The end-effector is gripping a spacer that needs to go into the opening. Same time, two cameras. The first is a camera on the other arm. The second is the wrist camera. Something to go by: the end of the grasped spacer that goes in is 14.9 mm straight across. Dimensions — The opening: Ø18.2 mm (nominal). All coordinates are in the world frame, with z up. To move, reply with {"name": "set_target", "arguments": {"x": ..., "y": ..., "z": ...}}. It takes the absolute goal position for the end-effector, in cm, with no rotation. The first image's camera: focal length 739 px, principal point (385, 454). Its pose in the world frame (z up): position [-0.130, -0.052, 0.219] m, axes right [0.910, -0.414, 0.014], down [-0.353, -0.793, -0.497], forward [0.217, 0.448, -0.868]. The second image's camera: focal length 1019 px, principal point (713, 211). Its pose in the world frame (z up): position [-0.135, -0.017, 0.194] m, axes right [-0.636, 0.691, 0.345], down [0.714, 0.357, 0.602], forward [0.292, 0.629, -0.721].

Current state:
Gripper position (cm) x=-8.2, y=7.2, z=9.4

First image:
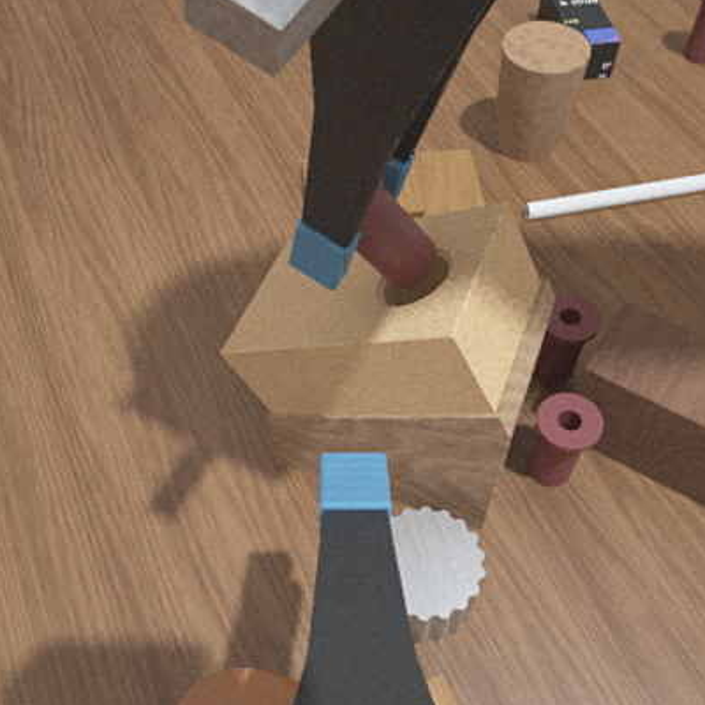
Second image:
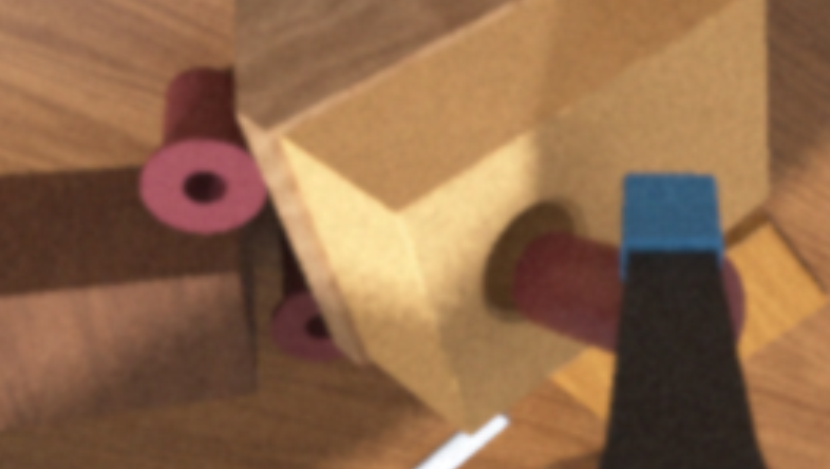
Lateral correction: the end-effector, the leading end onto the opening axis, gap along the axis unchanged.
{"name": "set_target", "arguments": {"x": -8.4, "y": 7.0, "z": 9.4}}
